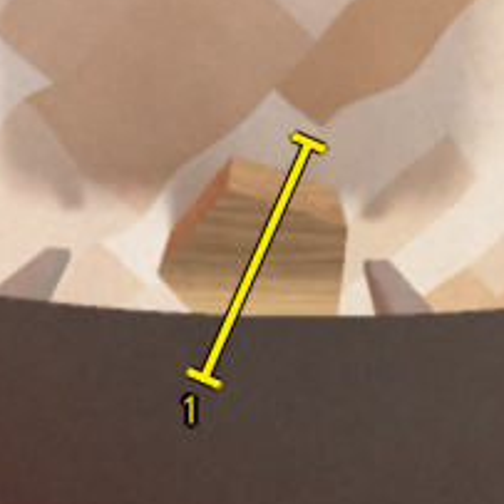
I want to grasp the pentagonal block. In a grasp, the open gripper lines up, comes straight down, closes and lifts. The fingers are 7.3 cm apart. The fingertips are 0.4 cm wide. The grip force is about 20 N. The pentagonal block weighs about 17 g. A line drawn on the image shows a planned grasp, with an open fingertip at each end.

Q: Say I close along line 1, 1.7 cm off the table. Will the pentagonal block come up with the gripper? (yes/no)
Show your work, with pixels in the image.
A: Open fingertips: (204, 378) and (308, 142)
Way in: clear.
The fingers overlap it by 0.4 cm from their tips.
Width at the pads: 4.2 cm
Once gripped, the pads press on it about 20° from head-on.
Weight: about 17 g
Center of mass: (259, 255), 0.2 cm horizontally from the middle of where it's gripped
The pads can hold that.
Answer: yes
